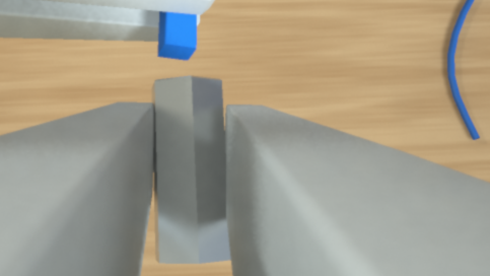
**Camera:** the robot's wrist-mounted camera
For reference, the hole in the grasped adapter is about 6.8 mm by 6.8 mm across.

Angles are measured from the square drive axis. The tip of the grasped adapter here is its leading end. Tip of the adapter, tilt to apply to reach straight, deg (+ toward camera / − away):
-11°

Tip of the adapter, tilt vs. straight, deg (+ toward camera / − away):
11°

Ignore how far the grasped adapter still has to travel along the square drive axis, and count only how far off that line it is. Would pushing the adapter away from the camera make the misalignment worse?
No

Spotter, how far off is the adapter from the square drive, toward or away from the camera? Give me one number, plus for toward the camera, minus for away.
+2 mm

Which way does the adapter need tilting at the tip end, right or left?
Right

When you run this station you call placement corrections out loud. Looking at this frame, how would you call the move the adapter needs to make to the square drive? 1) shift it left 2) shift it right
1

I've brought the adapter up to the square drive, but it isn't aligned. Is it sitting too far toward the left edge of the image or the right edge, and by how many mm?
The right edge, 2 mm
